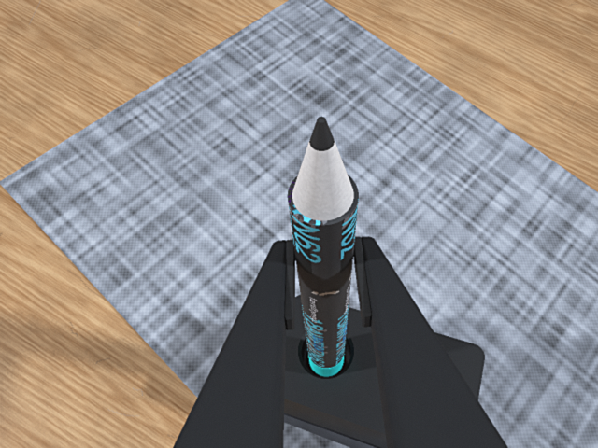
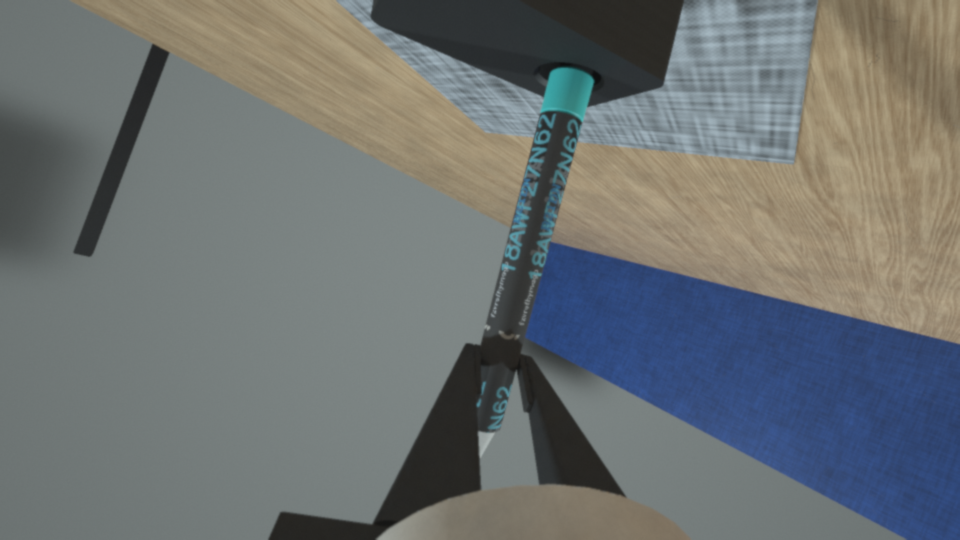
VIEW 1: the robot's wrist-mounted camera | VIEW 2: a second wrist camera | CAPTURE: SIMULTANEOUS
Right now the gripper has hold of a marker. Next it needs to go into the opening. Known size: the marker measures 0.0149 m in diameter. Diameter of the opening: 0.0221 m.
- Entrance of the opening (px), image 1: [325, 350]
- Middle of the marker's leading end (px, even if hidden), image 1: [326, 359]
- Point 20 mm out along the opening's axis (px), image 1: [323, 336]
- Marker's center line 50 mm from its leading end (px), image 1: [325, 320]
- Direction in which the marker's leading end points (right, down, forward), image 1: [0.04, 0.52, 0.86]
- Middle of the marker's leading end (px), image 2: [572, 75]
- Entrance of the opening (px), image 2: [568, 79]
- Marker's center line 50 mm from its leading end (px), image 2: [534, 218]
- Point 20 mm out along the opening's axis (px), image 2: [555, 136]
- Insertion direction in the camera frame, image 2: [0.21, -0.97, -0.09]
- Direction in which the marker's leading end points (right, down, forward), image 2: [0.24, -0.97, -0.09]
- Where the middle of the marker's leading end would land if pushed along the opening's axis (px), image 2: [572, 74]
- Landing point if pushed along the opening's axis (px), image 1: [326, 359]

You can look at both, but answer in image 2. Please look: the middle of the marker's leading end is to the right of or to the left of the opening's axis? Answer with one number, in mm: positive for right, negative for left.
1.1

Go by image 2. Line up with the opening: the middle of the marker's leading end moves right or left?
Left

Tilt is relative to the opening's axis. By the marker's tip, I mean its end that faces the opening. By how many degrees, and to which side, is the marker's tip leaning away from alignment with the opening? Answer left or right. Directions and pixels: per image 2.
2 degrees, right

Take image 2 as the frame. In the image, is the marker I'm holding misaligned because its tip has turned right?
Yes

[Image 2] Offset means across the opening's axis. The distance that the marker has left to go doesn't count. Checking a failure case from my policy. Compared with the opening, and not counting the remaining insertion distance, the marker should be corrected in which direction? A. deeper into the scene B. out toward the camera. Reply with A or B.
A

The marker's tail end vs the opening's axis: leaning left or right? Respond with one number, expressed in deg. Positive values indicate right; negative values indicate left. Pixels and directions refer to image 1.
2

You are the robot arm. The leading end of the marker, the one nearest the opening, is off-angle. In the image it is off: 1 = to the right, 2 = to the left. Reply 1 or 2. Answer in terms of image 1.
2
